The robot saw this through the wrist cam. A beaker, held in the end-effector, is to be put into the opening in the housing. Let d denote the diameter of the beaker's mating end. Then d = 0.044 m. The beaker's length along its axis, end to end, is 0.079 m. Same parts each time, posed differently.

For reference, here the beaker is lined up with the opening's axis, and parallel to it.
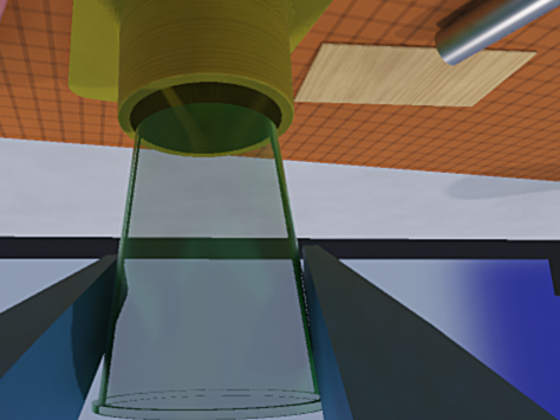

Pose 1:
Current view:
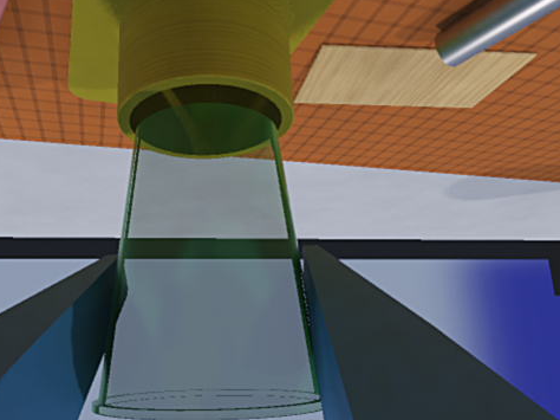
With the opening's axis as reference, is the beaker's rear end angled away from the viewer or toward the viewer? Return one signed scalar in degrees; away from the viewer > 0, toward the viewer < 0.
0.0
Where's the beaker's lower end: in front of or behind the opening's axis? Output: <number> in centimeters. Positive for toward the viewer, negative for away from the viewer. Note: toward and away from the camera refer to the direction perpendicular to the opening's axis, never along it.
0.0
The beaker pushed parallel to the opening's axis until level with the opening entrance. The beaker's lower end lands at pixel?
[206, 125]

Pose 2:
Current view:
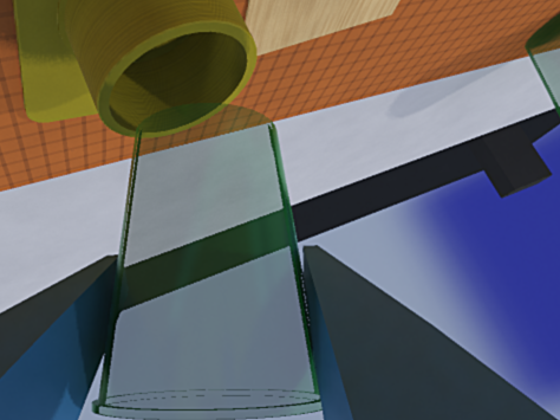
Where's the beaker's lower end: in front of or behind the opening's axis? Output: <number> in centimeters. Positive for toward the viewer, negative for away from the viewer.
0.0
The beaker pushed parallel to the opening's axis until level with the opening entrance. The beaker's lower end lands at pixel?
[182, 86]

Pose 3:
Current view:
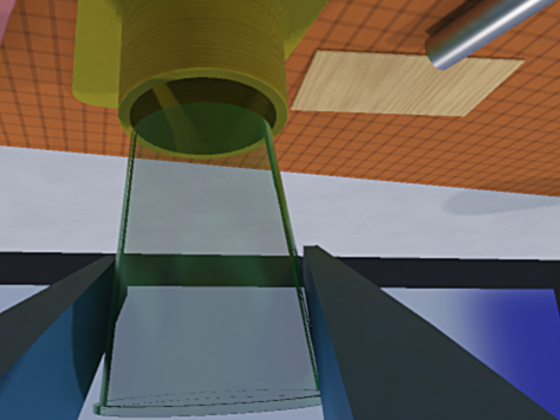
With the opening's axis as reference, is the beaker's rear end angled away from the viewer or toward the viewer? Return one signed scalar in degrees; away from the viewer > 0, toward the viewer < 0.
1.7
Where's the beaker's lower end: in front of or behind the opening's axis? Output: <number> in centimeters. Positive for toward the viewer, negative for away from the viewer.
0.3
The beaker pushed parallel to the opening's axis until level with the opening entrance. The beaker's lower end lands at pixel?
[201, 117]

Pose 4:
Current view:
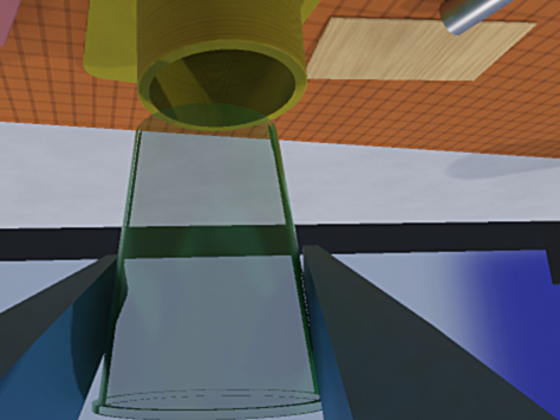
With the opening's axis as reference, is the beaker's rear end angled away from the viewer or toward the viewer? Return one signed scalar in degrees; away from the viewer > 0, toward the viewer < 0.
-0.2
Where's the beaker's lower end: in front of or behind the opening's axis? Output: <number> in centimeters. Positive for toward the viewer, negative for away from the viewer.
0.3
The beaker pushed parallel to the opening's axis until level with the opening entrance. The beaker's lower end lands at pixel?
[204, 89]

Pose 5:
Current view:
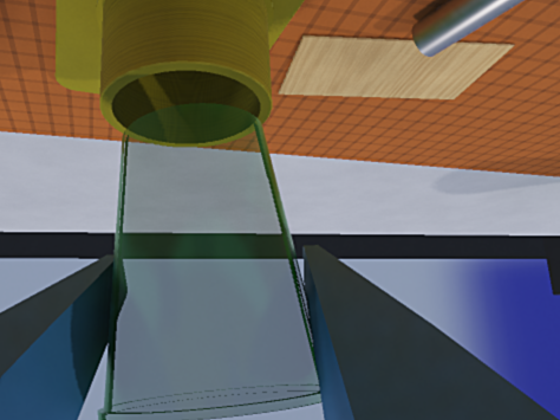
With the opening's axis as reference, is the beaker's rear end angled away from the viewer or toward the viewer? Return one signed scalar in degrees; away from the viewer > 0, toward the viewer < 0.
-0.7
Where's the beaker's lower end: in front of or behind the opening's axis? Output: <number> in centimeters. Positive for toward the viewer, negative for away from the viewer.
0.2
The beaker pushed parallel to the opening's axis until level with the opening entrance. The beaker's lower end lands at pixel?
[192, 109]

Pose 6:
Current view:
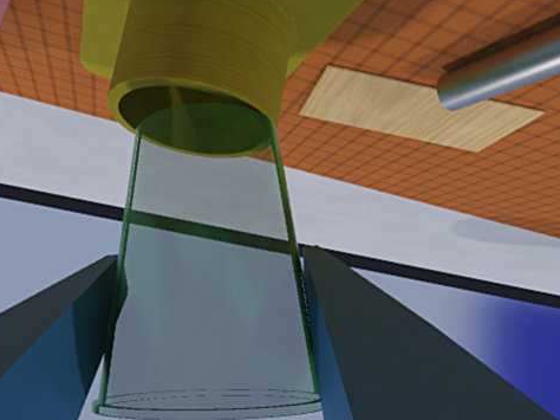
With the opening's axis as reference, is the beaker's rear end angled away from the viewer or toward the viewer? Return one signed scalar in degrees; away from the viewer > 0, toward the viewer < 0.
-3.5
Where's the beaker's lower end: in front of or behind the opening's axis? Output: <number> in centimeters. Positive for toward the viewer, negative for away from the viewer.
0.5
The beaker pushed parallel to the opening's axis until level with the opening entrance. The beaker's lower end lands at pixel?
[209, 122]

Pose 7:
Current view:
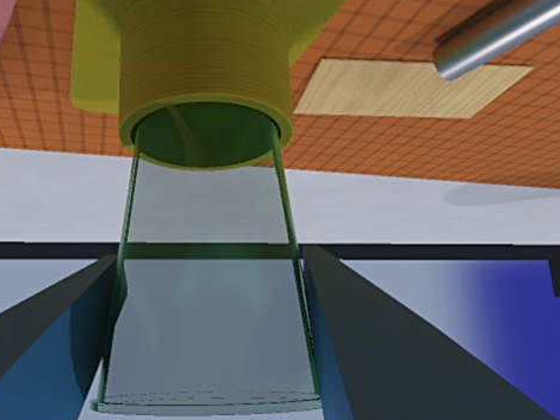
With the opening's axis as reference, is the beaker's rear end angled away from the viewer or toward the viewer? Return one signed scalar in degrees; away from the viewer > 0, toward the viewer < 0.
-1.5
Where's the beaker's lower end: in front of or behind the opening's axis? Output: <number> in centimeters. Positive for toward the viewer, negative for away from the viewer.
0.2
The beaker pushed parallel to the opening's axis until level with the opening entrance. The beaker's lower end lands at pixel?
[206, 137]
